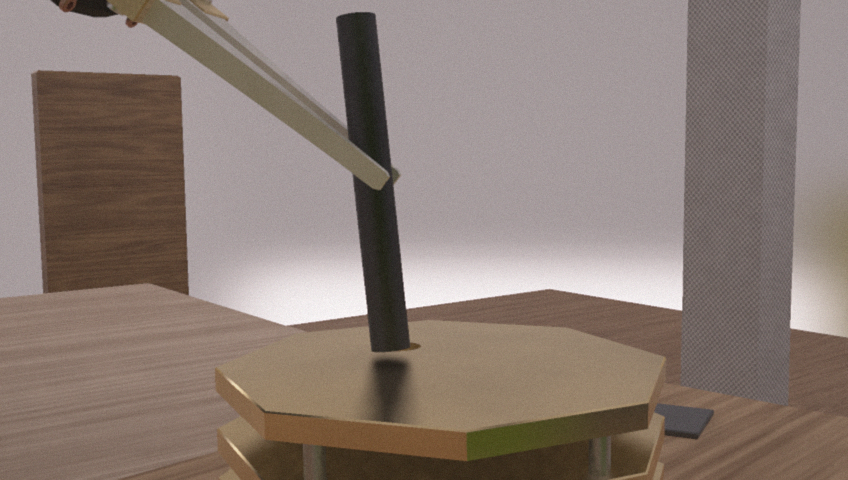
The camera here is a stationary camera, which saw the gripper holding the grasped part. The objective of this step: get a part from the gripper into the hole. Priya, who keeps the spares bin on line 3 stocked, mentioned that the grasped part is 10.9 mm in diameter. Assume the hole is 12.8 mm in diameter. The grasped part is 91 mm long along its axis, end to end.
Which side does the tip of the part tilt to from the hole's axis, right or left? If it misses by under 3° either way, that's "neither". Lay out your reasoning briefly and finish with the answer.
Tip at (390, 348)
50 mm back along its center line: (371, 167)
If it were straight, that would be at (388, 166)
The difference has a component of 16.7 px left
At about 3.69 px/mm, that's 16.7 / 3.69 = 4.5 mm
Its rear end leans asin(4.5 / 50) = 5° that way, so its tip points right
=> right
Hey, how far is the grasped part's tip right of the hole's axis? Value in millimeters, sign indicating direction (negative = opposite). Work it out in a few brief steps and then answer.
Tip at (390, 348), hole at (398, 346)
Gap along the axis ≈ 1.9 mm
Pushed straight in, it lands at (390, 355)
Its miss has a component of 7.8 px left
Scale that way ≈ 3.55 px/mm
Offset = 7.8 / 3.55 = 2.2 mm
=> -2.2
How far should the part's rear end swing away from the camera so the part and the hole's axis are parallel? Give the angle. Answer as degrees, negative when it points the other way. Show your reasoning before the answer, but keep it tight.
If it were straight, the part would be seen about 78° from end-on
It's seen about 82° from end-on
Its rear end leans 82 - 78 = 4° away from the camera, so its tip points towards the camera
=> -4
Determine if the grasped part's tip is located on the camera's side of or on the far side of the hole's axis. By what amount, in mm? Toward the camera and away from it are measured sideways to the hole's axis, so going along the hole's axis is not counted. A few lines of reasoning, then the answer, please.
Tip at (390, 348), hole at (398, 346)
Gap along the axis ≈ 1.9 mm
Pushed straight in, it lands at (390, 355)
Its miss has a component of 9.1 px towards the camera
Scale that way ≈ 0.78 px/mm
Offset = 9.1 / 0.78 = 11.7 mm
=> 11.7 mm to the camera's side
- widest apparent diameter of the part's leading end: 39 px
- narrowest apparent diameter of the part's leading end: 6 px
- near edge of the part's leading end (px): (390, 351)
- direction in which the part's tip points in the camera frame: [0.10, 0.99, 0.04]
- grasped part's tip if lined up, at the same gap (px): (398, 339)
